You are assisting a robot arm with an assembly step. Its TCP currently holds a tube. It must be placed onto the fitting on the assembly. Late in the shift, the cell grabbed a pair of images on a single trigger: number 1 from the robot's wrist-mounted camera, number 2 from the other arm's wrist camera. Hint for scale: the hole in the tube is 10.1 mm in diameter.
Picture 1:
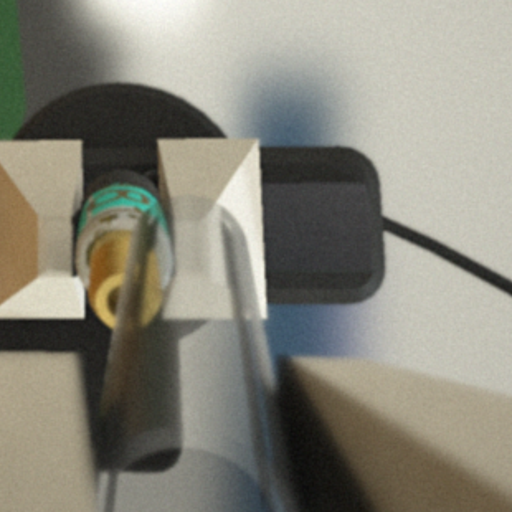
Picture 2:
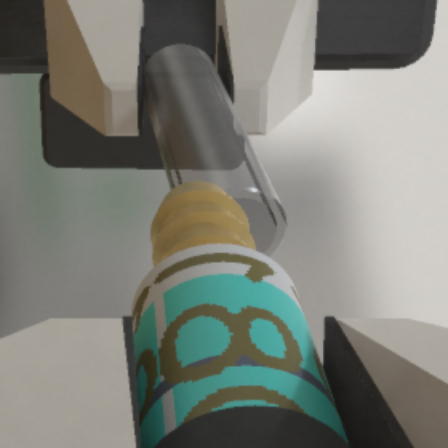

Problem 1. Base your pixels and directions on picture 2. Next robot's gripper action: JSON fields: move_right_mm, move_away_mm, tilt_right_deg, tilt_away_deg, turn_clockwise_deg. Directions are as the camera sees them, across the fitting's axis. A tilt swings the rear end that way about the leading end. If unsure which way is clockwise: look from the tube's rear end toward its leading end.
{"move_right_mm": -3.9, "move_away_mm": -12.9, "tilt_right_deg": 4, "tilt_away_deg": 4, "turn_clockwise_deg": 0}
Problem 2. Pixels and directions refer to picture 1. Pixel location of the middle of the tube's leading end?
(188, 250)
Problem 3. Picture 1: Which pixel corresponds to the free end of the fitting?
(125, 302)
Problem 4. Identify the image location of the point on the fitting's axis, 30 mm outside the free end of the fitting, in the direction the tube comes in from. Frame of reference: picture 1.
(130, 433)
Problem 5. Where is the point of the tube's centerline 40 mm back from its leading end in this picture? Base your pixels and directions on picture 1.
(188, 501)
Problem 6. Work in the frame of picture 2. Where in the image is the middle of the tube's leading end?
(236, 232)
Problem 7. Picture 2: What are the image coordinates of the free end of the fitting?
(196, 213)
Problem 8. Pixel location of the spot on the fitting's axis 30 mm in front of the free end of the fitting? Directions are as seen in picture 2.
(173, 91)
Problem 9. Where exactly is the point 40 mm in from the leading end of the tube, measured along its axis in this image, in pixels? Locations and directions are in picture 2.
(180, 83)
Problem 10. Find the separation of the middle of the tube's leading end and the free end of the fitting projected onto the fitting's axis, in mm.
14 mm
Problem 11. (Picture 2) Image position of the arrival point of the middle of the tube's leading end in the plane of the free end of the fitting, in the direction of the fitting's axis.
(255, 305)
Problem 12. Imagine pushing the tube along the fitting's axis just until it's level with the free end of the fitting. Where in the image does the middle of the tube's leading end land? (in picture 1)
(178, 213)
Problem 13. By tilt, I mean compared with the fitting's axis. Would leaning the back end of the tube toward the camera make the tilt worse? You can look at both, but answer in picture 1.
No
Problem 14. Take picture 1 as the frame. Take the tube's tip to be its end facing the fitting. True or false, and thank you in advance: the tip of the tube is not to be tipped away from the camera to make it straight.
False
